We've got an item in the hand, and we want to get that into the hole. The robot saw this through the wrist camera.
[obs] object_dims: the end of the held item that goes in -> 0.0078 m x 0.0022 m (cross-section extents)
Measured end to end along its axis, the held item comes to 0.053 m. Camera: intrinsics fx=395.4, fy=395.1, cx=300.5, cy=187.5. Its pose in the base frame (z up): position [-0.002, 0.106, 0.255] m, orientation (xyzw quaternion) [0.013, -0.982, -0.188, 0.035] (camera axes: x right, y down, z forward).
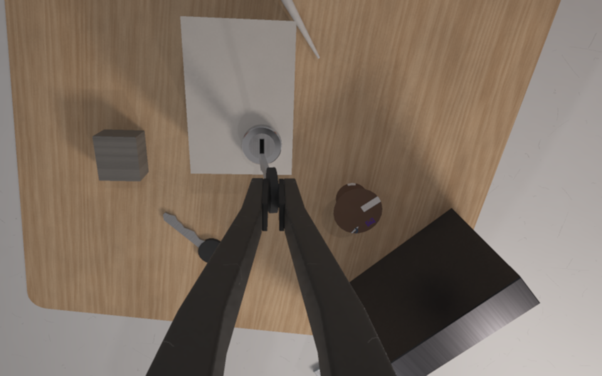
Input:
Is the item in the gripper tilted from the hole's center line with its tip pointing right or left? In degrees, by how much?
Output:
7.4 degrees left
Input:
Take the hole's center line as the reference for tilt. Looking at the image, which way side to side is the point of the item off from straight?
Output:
Left
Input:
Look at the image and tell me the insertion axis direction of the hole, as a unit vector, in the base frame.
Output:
[0.00, 0.00, -1.00]
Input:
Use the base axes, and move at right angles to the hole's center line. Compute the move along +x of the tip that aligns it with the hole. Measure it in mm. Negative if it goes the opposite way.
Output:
0
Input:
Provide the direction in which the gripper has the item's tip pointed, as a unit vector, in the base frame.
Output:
[0.13, 0.01, -0.99]
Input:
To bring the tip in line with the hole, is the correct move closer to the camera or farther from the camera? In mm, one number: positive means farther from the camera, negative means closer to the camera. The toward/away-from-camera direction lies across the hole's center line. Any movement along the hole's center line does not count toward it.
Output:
-5
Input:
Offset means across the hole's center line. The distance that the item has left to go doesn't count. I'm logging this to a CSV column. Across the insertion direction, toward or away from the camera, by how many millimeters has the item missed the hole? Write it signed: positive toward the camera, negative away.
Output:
-5
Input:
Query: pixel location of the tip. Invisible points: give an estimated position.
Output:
(261, 159)
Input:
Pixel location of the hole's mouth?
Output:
(261, 146)
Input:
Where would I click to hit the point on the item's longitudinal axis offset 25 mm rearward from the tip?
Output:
(267, 175)
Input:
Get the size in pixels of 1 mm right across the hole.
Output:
1.9
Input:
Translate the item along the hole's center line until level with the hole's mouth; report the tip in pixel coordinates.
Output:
(261, 156)
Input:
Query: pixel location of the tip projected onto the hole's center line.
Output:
(261, 149)
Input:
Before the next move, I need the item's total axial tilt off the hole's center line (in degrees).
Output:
7.5
